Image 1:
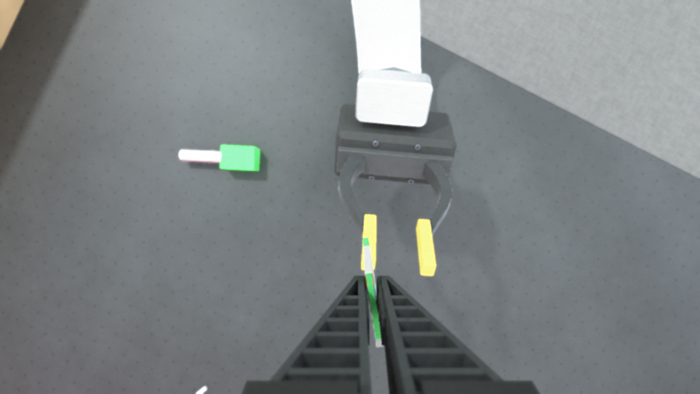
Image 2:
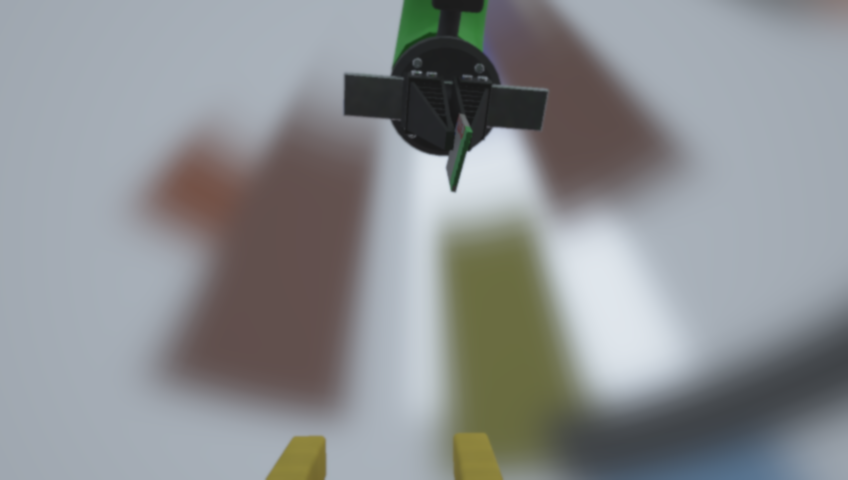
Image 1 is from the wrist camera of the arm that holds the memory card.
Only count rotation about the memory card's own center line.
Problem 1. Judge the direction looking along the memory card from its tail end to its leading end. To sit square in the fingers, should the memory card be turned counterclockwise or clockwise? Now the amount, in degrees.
9° clockwise
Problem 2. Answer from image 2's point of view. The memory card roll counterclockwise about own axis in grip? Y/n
no
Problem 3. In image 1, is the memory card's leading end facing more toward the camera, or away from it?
away
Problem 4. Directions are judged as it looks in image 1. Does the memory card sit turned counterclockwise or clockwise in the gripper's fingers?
counterclockwise
